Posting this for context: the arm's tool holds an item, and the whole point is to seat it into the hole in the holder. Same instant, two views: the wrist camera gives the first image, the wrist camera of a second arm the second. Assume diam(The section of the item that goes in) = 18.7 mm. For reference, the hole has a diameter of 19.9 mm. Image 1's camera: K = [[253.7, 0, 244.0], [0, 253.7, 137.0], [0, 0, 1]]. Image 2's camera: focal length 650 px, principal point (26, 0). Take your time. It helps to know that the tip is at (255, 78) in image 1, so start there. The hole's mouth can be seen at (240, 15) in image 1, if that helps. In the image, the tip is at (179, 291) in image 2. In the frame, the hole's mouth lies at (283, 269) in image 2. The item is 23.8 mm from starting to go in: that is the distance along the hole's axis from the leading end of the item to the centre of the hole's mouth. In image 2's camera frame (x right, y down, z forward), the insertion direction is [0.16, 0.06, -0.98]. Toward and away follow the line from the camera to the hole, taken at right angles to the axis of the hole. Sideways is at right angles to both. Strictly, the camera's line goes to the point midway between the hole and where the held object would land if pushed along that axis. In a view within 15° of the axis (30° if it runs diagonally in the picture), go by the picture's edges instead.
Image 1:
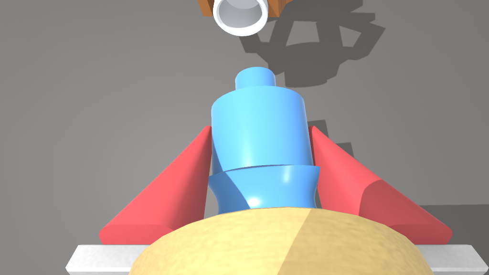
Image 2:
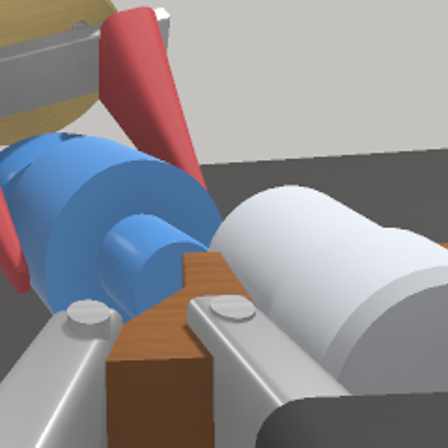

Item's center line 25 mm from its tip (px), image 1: (258, 127)
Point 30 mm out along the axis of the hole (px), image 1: (234, 68)
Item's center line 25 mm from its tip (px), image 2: (122, 246)
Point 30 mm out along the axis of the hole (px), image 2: (196, 195)
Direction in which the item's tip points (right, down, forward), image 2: [0.27, -0.04, -0.96]
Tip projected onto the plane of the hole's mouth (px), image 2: (244, 373)
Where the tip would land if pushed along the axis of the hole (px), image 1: (257, 39)
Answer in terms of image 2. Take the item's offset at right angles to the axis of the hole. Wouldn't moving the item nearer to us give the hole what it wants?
Yes
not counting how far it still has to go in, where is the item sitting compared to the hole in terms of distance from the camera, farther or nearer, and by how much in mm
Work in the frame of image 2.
farther, 7.2 mm
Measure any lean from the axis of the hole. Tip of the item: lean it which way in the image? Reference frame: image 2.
Left
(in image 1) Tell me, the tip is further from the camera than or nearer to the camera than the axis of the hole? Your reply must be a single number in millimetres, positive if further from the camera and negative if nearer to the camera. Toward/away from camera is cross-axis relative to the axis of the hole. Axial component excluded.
+13.2
